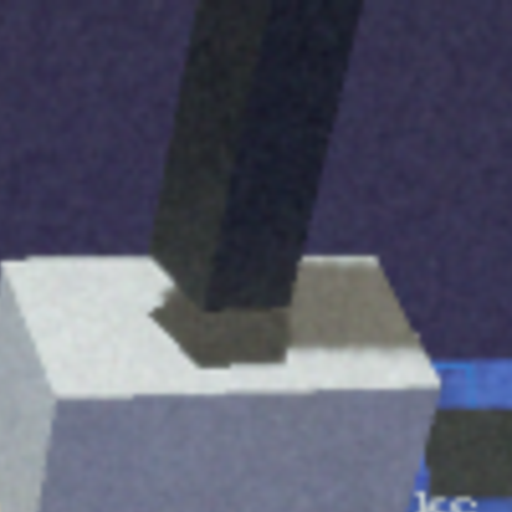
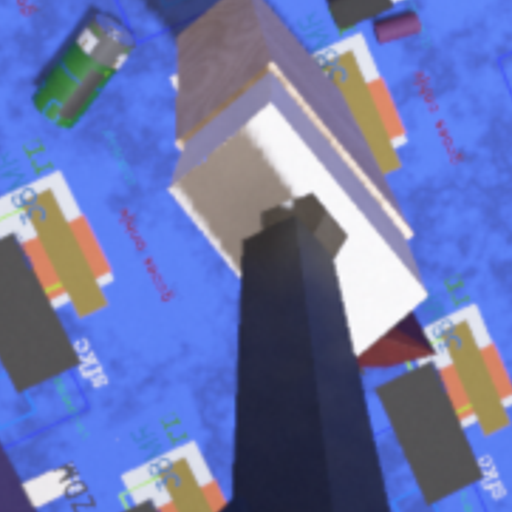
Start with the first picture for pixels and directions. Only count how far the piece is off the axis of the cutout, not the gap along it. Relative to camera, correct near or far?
Near
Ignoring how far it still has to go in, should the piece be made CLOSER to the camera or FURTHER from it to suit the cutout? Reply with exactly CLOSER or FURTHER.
CLOSER
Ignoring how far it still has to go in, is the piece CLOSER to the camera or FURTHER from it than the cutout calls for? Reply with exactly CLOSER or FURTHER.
FURTHER
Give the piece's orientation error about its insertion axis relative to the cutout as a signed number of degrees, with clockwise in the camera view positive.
-3°
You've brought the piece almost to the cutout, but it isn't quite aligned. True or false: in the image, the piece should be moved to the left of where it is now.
False
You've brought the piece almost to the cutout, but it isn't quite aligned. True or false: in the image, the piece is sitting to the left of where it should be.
True
